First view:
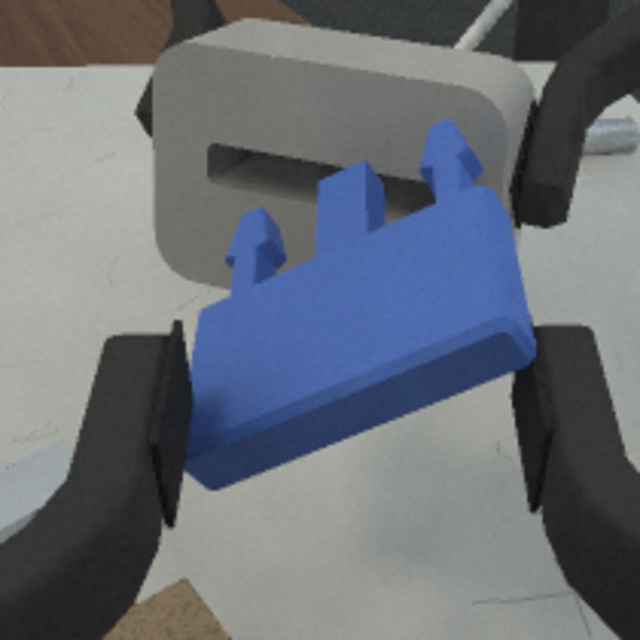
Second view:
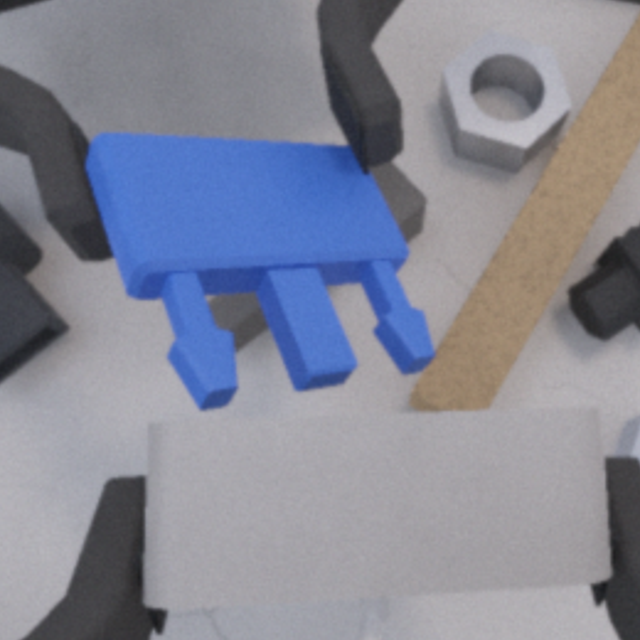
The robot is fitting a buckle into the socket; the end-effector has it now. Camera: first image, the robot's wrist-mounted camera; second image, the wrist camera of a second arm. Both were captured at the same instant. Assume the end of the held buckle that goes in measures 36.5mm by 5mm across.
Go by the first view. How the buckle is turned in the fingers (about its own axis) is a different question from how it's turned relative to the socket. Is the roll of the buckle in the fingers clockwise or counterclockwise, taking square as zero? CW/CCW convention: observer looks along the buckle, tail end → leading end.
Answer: Counterclockwise

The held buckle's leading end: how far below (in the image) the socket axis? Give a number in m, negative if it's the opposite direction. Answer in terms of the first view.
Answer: -0.0031

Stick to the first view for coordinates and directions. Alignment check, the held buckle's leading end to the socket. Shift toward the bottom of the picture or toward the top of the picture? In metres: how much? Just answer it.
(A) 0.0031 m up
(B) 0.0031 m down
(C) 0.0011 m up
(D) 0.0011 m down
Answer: B

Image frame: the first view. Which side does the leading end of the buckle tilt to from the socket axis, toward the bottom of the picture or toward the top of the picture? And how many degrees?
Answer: Up, 18 degrees

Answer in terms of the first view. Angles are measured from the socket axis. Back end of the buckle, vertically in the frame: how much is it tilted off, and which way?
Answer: 18°, down

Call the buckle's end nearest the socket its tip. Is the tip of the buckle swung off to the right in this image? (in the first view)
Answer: No.

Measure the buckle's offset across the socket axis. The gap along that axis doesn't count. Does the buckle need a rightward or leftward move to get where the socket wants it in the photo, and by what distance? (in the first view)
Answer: Leftward, 5.7 mm

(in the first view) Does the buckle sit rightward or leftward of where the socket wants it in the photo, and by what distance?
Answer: Rightward, 5.7 mm

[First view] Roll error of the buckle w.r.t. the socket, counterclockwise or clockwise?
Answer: Counterclockwise
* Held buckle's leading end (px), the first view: [351, 180]
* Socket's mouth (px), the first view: [327, 185]
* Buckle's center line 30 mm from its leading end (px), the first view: [350, 348]
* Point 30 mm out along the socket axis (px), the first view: [225, 273]
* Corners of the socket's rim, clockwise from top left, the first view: [207, 141], [457, 188], [453, 231], [207, 183]
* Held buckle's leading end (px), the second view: [328, 380]
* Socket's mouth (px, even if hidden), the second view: [371, 419]
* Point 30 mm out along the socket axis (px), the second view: [367, 202]
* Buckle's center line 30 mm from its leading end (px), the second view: [253, 201]
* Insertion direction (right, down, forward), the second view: [0.04, 0.99, -0.16]
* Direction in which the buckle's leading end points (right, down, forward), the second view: [0.42, 0.83, -0.37]
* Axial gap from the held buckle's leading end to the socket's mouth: 0.0050 m
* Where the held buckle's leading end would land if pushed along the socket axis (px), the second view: [328, 420]
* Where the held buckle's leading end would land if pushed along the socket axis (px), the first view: [364, 168]
